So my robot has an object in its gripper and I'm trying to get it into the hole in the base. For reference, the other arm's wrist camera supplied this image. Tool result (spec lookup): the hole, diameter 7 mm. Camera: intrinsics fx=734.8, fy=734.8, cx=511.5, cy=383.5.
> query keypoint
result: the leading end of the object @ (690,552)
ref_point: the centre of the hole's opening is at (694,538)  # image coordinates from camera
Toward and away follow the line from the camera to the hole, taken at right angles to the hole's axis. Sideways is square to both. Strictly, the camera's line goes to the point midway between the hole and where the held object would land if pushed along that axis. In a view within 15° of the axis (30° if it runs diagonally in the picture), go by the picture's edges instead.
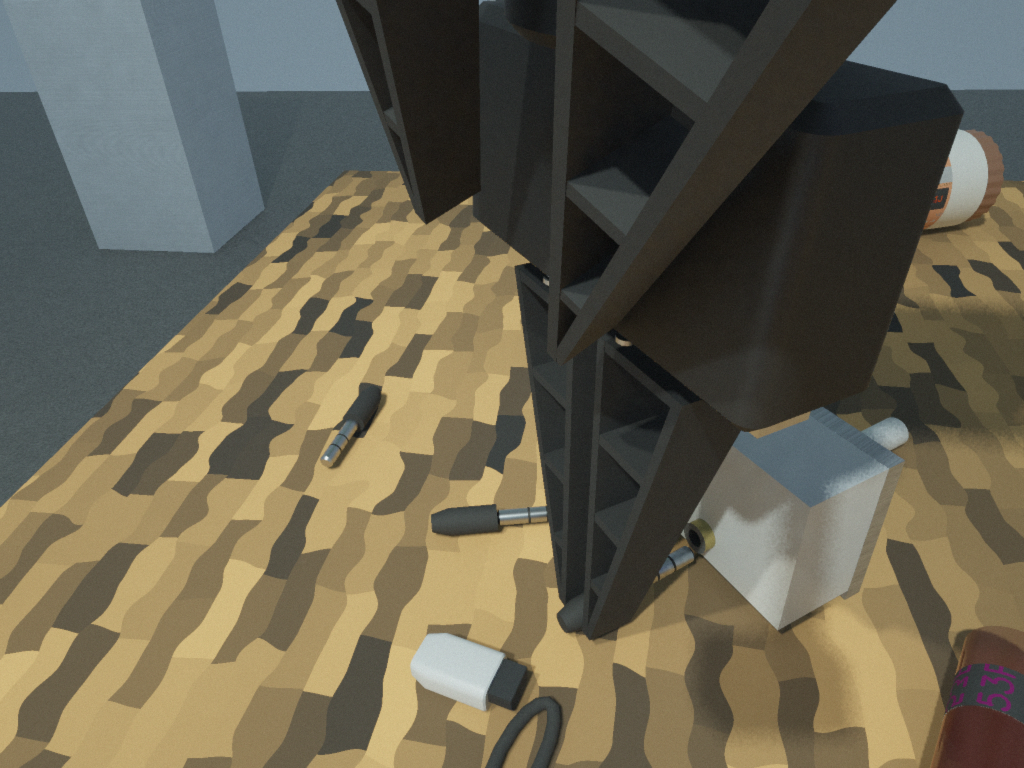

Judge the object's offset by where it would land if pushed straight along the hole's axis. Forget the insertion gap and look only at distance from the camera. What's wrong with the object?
Too far from the camera.
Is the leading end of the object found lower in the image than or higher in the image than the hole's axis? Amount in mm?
lower, 3.9 mm
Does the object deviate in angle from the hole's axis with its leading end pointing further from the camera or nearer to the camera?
nearer
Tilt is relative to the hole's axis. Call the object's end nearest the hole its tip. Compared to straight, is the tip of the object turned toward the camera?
Yes
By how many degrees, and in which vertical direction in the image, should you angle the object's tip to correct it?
3° down
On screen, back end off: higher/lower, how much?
Lower, 3°
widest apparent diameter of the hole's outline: 20 px
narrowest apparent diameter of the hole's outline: 9 px
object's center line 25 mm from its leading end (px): (635,582)
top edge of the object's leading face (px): (687,547)
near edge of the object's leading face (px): (692,551)
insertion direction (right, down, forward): [0.88, -0.30, 0.37]
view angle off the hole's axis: 60 degrees
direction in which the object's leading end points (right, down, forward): [0.87, -0.36, 0.34]
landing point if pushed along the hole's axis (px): (693,550)
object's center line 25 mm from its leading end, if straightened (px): (635,579)
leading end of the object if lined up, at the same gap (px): (691,539)
